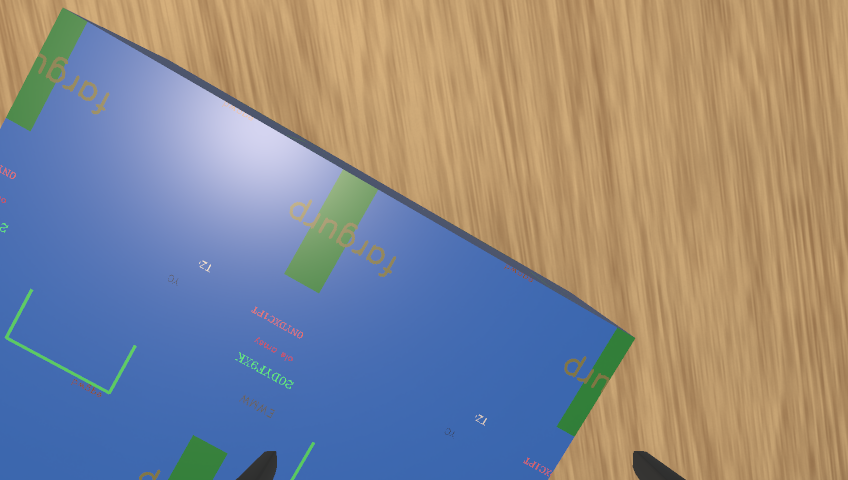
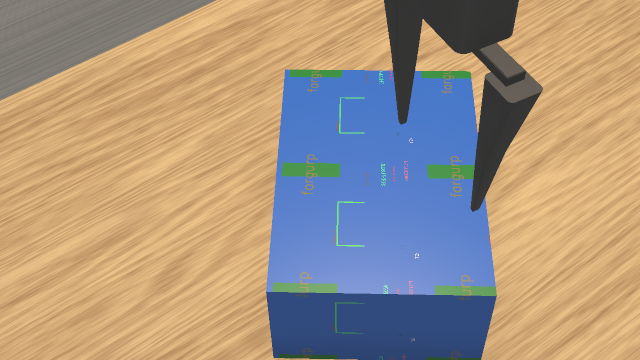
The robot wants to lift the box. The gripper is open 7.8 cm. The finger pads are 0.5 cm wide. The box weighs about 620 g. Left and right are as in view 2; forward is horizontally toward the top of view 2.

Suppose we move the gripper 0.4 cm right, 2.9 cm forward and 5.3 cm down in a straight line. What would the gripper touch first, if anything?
Nothing
